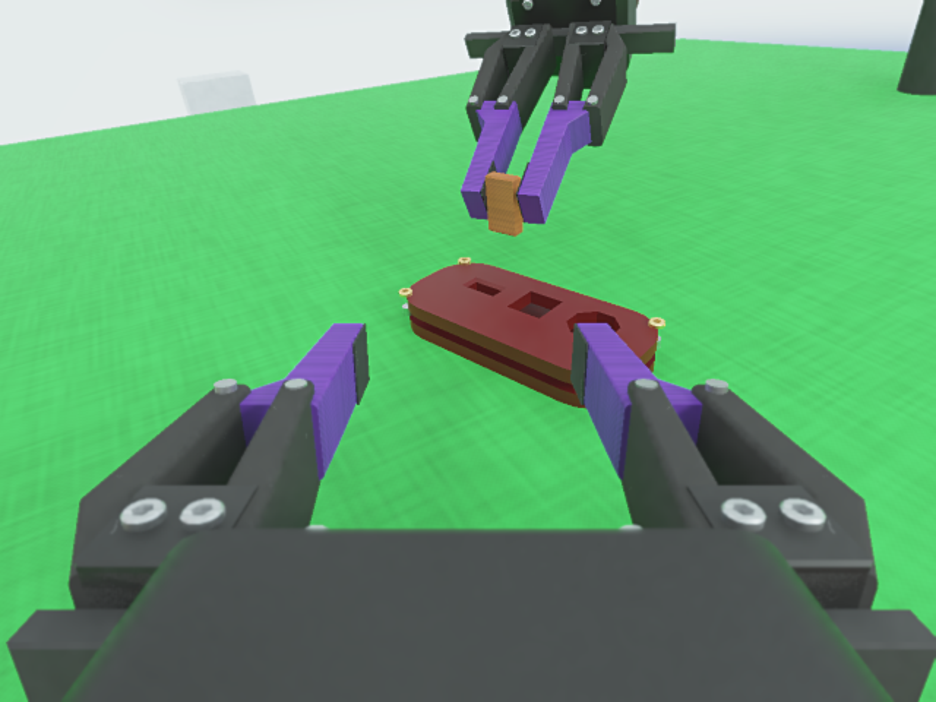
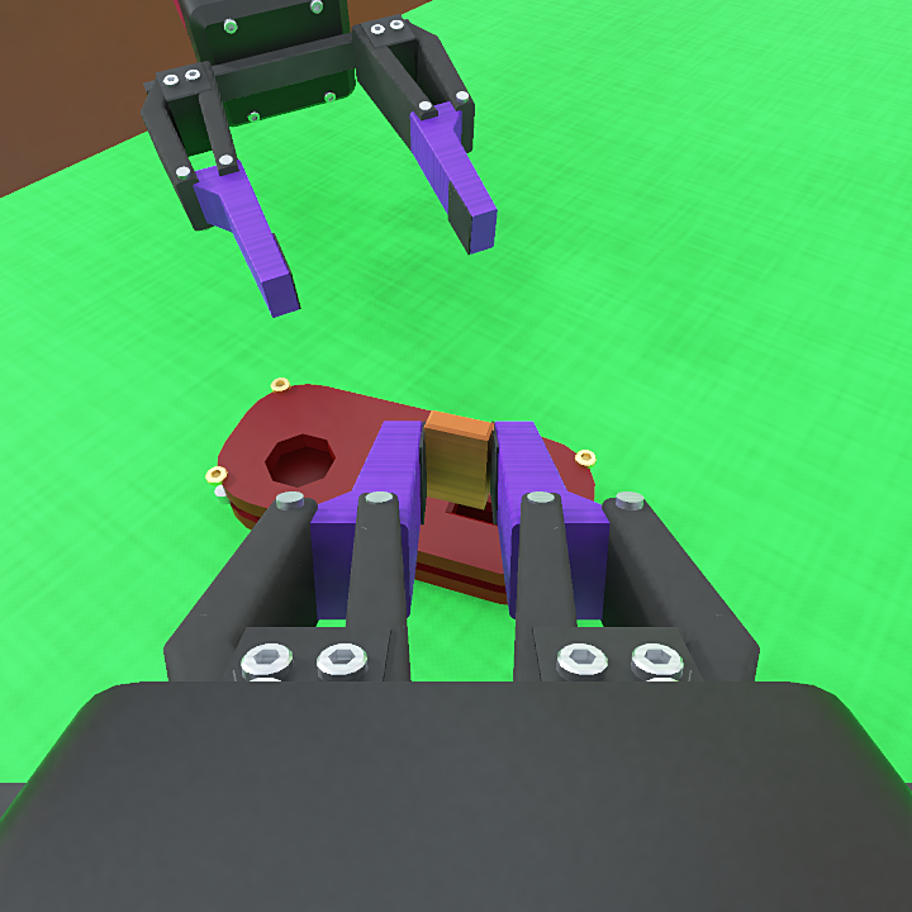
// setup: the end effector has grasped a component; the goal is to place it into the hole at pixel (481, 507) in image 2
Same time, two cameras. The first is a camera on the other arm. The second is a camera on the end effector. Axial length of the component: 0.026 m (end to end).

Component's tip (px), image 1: x=505, y=232
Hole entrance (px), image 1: x=484, y=286
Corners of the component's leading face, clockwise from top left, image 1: x=491, y=230, x=497, y=227, x=520, y=233, x=515, y=236
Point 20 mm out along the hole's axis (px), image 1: x=481, y=246
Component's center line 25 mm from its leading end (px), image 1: x=502, y=178
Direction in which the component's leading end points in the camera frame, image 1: [0.10, 0.81, 0.58]
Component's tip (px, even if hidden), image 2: x=458, y=496
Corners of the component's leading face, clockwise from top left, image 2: x=435, y=483, x=486, y=495, x=481, y=508, x=430, y=496
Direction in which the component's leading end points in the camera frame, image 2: [-0.01, 0.68, 0.73]
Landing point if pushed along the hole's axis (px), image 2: x=458, y=545
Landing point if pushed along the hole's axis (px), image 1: x=507, y=276
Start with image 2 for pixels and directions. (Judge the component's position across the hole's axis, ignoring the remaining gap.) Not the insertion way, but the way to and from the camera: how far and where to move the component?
13.1 mm farther from the camera
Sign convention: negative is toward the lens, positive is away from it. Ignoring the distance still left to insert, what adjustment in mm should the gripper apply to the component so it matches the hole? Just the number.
13.1
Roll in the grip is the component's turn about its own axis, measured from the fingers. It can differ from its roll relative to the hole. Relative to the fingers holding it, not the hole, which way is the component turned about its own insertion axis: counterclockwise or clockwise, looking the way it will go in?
Clockwise
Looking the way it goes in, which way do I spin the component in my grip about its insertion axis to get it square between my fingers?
Counterclockwise
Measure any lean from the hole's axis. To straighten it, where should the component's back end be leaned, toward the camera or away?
It should be leaned toward the camera.
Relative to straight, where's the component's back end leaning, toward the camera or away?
It's leaning away from the camera.
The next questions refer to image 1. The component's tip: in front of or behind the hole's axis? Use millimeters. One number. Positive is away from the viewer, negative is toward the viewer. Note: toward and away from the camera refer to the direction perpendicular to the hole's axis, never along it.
9.5
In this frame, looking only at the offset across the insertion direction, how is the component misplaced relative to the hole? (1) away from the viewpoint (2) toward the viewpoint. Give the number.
1
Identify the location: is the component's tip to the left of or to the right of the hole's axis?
Right
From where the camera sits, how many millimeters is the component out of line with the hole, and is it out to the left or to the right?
11.1 mm, to the right
